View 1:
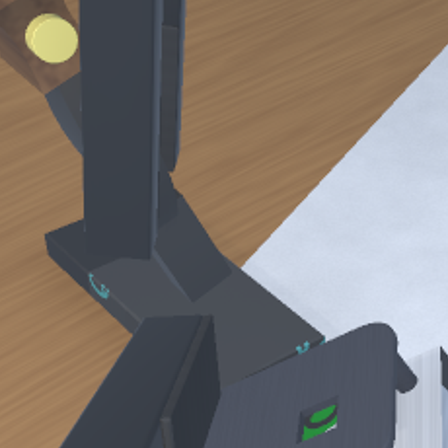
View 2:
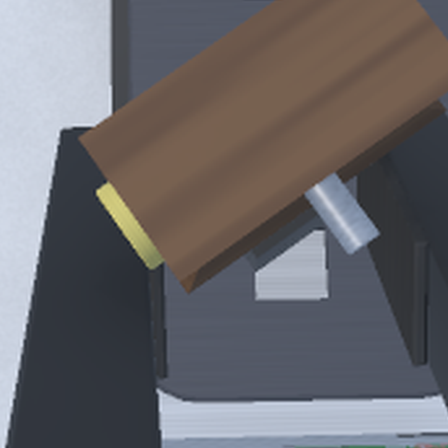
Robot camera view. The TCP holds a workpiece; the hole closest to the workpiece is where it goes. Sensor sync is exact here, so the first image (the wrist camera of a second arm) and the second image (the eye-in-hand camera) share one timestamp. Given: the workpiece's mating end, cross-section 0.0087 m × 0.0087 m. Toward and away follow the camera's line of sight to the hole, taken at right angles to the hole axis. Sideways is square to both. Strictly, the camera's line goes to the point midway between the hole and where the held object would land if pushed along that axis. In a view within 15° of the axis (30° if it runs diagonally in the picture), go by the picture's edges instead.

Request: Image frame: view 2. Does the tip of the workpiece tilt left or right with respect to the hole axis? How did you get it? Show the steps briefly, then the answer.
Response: Tip at (265, 212)
50 mm back along its center line: (272, 134)
If it were straight, that would be at (314, 30)
The difference has a component of 43.8 px left
At about 14.35 px/mm, that's 43.8 / 14.35 = 3.1 mm
Its tail end leans asin(3.1 / 50) = 4° that way, so its tip points right
=> Right
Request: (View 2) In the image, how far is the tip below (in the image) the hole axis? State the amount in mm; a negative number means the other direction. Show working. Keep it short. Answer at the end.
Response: Tip at (265, 212), hole at (291, 263)
Gap along the axis ≈ 43.3 mm
Pushed straight in, it lands at (242, 300)
Its miss has a component of 37.5 px down in the image
Scale that way ≈ 7.79 px/mm
Offset = 37.5 / 7.79 = 4.8 mm
=> 4.8
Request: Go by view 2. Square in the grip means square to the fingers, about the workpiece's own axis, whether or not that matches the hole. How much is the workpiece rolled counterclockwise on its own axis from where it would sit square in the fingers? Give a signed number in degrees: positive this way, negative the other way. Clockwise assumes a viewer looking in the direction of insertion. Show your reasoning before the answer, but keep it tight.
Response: Across its tip, its midline runs from (232, 236) to (299, 188)
Square in the fingers, that would run from (224, 214) to (307, 210)
So it's rolled about 32° counterclockwise
=> 32
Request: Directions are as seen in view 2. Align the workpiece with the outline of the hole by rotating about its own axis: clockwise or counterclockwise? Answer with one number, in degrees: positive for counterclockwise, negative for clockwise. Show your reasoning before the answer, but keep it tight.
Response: Across its tip, its midline runs from (232, 236) to (299, 188)
Matched to the hole, that would run from (224, 213) to (307, 211)
So it's rolled about 34° counterclockwise
=> -34
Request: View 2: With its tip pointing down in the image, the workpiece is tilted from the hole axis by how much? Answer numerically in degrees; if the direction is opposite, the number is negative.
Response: -9
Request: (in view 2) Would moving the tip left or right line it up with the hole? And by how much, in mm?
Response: Right, 6.3 mm
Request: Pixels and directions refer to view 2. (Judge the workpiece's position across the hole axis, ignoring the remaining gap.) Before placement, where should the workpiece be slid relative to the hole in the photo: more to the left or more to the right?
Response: It should be slid more to the right.
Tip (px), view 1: (203, 278)
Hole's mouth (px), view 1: (317, 419)
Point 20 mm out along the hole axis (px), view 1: (260, 352)
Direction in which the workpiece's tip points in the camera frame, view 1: [0.35, 0.71, 0.61]
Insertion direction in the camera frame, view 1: [0.49, 0.70, 0.53]
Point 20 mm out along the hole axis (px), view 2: (305, 223)
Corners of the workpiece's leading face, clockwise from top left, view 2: (208, 202), (275, 155), (323, 221), (256, 269)
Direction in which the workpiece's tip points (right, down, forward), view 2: [0.05, 0.20, 0.98]
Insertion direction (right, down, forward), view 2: [-0.01, 0.34, 0.94]
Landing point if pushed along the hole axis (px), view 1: (335, 433)
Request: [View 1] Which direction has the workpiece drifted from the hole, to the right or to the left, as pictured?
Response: It has drifted to the right.
